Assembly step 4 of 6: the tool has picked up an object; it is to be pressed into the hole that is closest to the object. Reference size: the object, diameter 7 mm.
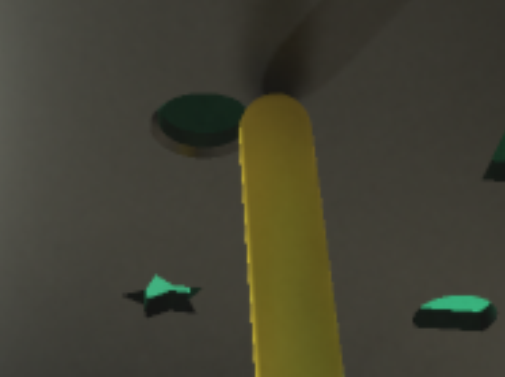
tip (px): [272, 101]
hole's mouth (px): [203, 126]
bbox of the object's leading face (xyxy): [256, 91, 288, 111]
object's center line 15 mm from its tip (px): [286, 243]
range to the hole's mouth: 11.9 cm
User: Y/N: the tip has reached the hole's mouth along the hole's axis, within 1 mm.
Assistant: yes
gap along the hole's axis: 0.2 mm
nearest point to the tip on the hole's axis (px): [203, 128]
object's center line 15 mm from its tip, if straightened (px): [274, 245]
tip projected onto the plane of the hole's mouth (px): [272, 99]
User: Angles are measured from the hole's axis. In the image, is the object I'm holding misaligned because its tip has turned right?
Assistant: No
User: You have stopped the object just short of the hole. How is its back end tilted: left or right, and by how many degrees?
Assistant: Right, 4°
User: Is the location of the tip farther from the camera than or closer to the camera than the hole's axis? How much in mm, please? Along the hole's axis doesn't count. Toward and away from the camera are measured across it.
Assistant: 4.3 mm closer
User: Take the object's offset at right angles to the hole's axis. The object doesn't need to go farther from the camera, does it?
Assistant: Yes, it does.
